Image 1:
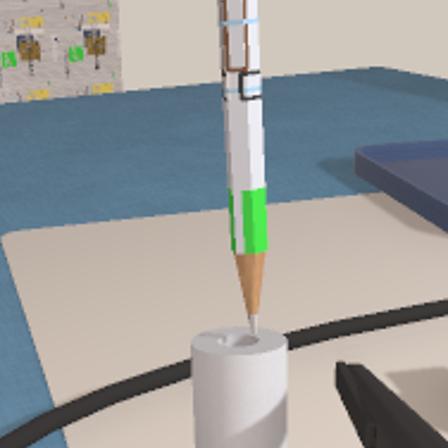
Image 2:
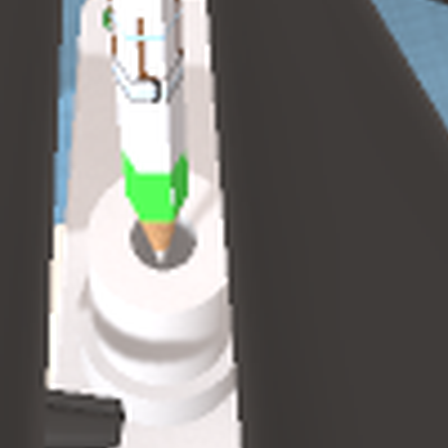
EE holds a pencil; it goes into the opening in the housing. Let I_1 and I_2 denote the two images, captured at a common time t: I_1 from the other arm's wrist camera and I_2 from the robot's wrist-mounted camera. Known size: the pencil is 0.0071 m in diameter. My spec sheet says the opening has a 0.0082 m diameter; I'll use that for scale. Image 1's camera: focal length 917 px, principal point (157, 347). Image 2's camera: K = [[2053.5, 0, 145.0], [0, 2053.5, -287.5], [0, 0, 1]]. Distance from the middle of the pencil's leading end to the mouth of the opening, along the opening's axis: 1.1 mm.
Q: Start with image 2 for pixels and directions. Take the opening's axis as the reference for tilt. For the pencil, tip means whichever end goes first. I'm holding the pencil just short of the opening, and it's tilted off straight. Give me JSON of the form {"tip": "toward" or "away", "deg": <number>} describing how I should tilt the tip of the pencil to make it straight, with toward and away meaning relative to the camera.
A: {"tip": "away", "deg": 2}

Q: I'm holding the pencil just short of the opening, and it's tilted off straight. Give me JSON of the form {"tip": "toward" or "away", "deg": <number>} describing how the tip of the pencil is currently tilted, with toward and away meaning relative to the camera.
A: {"tip": "toward", "deg": 2}

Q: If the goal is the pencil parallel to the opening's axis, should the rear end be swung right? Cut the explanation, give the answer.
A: Yes

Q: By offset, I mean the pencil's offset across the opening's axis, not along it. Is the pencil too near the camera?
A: Yes
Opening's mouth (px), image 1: (238, 340)
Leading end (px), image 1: (253, 333)
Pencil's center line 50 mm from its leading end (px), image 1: (240, 67)
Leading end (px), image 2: (161, 258)
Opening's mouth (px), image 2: (163, 238)
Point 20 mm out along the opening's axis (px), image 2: (164, 169)
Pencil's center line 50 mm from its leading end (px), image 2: (147, 49)
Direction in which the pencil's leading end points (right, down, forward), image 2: [0.03, 0.63, 0.77]
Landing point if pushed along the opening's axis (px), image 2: (161, 262)
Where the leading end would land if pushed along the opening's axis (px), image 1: (253, 339)
